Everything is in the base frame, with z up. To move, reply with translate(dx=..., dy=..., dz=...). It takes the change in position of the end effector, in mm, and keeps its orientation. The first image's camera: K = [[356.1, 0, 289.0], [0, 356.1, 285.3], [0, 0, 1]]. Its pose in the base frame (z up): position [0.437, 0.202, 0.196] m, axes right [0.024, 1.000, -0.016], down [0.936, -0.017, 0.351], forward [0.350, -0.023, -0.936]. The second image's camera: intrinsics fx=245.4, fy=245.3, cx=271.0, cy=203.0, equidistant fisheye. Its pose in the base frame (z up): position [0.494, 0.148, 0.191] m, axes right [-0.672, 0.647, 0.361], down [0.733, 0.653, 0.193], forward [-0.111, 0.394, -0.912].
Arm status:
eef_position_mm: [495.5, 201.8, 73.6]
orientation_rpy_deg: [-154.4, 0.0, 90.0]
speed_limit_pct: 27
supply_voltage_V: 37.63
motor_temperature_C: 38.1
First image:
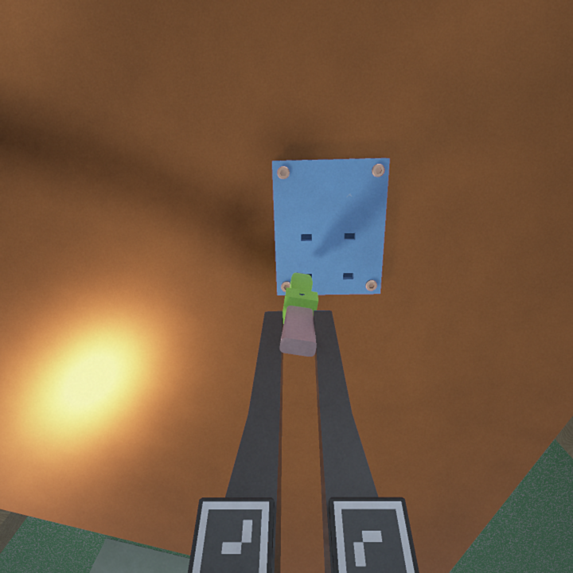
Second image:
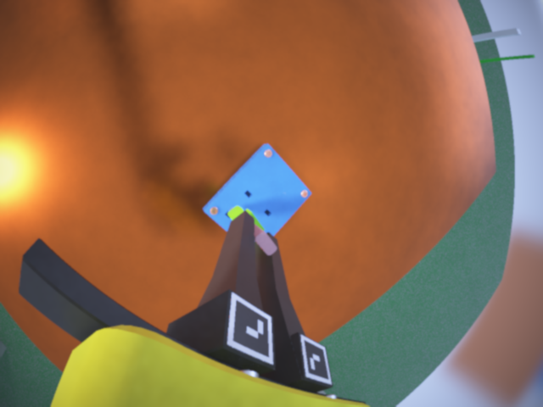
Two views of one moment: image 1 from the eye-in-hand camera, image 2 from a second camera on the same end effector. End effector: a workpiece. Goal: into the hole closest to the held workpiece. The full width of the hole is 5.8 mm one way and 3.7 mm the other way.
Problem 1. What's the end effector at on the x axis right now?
495.5 mm
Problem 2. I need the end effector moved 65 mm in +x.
translate(dx=65.0, dy=0.0, dz=0.0)
